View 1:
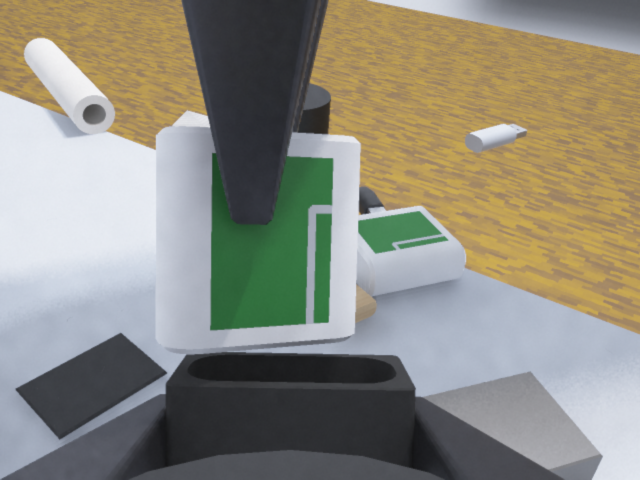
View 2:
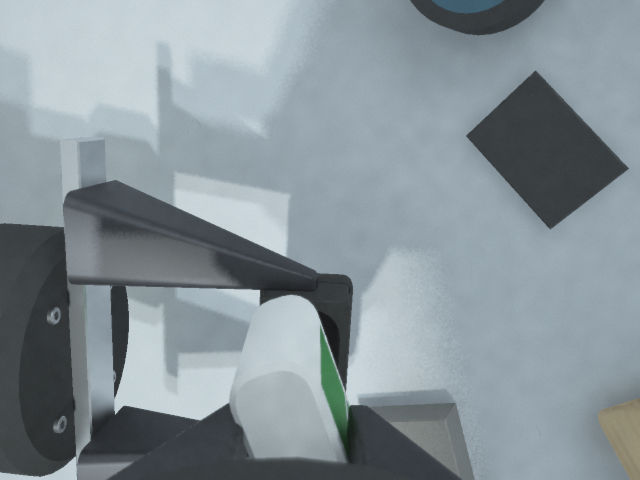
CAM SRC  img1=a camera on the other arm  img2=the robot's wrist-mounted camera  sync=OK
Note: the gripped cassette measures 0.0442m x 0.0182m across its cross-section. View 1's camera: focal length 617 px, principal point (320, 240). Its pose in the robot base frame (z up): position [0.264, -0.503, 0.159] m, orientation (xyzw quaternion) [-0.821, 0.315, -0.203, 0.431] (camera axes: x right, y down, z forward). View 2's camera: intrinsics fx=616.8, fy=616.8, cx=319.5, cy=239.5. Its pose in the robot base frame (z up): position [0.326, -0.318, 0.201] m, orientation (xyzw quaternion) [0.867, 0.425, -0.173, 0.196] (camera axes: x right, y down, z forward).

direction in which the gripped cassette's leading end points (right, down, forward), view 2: [-0.01, -0.21, 0.98]
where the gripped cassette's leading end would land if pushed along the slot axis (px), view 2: (303, 360)
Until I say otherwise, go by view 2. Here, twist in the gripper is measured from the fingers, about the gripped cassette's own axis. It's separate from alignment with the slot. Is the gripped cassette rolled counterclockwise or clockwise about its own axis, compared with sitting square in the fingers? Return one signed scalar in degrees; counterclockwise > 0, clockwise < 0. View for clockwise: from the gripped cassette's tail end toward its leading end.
22
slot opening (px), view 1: (292, 368)
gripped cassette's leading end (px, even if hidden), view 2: (303, 370)
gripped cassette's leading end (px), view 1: (258, 339)
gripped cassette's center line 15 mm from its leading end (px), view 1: (259, 272)
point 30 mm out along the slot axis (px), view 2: (298, 442)
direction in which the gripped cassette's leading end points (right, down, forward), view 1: [-0.03, 1.00, 0.09]
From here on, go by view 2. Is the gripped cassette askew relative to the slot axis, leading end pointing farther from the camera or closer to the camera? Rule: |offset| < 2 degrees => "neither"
neither
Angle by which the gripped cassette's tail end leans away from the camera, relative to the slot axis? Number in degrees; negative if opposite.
0
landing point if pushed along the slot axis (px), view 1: (258, 367)
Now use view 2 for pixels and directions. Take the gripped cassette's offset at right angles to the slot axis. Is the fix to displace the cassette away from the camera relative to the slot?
Yes
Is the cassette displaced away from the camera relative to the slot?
No
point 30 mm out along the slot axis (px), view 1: (295, 234)
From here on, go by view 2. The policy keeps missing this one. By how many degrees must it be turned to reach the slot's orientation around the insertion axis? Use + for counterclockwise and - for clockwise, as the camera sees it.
-22°
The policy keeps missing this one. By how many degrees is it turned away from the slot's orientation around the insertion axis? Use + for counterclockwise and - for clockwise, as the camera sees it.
22°
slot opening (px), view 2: (301, 386)
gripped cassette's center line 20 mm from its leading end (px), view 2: (301, 405)
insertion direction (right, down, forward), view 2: [-0.01, -0.21, 0.98]
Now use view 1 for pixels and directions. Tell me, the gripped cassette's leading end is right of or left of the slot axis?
left
